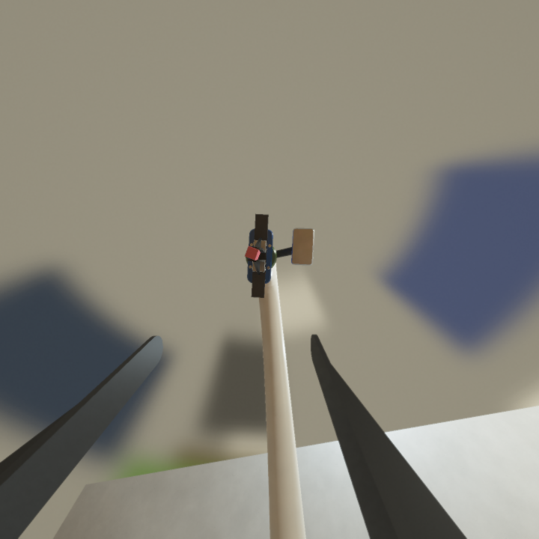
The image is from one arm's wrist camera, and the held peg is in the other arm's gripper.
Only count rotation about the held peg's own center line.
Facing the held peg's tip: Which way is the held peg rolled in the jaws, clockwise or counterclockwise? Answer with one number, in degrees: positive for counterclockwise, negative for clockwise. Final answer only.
-18
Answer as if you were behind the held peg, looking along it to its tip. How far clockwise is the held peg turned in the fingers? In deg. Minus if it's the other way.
-18
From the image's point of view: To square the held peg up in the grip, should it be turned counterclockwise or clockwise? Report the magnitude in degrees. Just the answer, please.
Counterclockwise, 18°
